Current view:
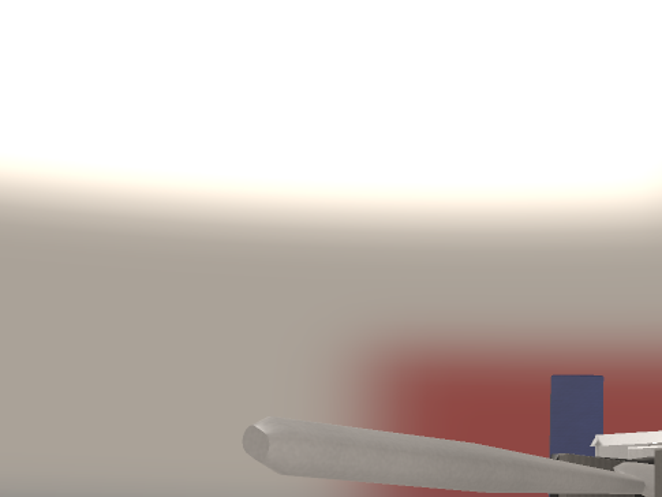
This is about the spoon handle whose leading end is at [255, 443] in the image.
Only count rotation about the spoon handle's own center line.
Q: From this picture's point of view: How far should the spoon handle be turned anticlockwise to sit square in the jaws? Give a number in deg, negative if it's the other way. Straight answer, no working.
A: 26

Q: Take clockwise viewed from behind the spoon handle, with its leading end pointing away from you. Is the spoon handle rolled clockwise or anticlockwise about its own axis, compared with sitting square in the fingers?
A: anticlockwise
